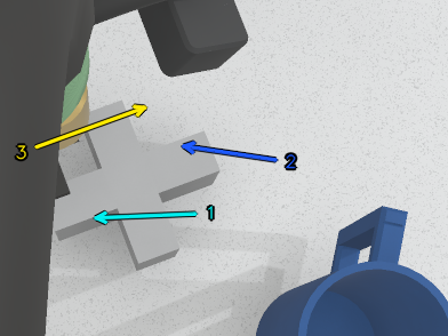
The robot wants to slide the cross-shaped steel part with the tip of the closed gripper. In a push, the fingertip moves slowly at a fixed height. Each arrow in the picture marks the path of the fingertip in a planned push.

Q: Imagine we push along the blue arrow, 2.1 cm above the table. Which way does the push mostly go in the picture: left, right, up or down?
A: left

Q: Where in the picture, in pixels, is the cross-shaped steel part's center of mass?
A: (129, 187)

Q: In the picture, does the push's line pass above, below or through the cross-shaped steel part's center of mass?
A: Above it

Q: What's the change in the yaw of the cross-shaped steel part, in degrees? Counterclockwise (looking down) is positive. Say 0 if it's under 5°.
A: 9
